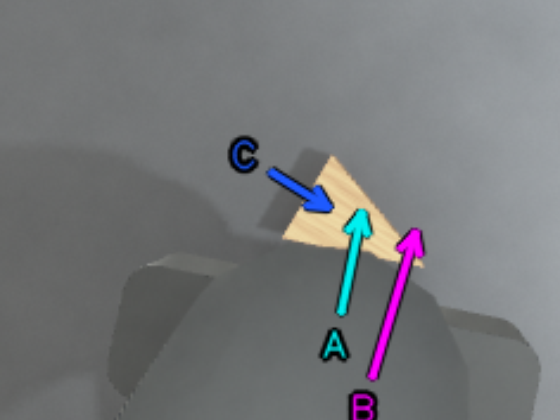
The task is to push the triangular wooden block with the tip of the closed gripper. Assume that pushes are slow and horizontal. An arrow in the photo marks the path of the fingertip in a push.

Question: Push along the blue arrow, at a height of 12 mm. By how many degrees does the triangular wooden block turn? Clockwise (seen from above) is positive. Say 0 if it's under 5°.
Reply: 0
